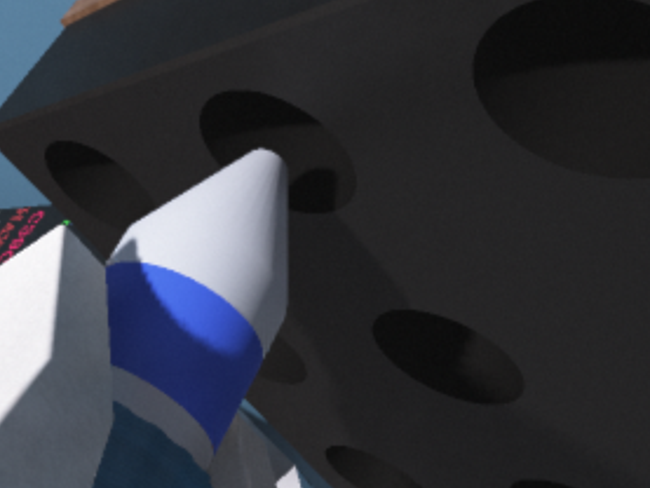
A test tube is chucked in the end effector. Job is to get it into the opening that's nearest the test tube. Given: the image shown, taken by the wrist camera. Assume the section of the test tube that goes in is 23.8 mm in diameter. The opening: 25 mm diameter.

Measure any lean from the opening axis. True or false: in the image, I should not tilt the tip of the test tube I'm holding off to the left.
True

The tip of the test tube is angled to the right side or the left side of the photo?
It is angled to the left side.

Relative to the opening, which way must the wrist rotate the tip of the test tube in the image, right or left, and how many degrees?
Right, 3 degrees

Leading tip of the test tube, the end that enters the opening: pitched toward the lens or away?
Away
